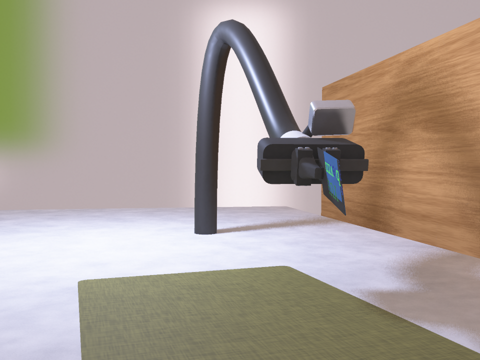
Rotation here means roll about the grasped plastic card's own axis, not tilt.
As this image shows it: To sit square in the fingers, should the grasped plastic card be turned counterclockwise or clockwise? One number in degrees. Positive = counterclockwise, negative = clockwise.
-11
